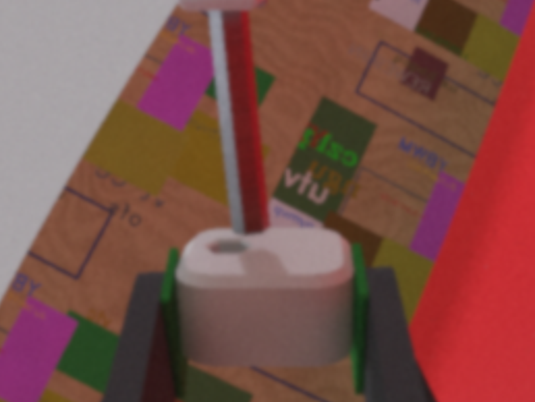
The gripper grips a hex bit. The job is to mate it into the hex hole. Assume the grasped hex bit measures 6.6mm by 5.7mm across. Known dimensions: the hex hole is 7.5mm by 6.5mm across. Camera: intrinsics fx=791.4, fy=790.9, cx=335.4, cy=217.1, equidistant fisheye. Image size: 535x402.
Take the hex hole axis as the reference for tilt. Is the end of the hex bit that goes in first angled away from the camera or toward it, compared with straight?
toward
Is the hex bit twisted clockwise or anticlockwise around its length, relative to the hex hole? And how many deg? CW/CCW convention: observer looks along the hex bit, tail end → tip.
anticlockwise, 13°
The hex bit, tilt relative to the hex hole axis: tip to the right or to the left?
right
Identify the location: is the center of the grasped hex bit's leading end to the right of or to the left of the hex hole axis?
right
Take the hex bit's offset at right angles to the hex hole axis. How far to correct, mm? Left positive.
4.2 mm
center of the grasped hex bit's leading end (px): (251, 231)
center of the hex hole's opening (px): (228, 245)
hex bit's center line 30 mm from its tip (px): (233, 57)
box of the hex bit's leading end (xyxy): [233, 226, 269, 236]
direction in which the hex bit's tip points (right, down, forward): [0.08, 0.96, 0.25]
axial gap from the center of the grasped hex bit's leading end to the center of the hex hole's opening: 3.0 mm
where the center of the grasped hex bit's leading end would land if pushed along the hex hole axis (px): (252, 247)
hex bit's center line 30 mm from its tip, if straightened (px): (247, 57)
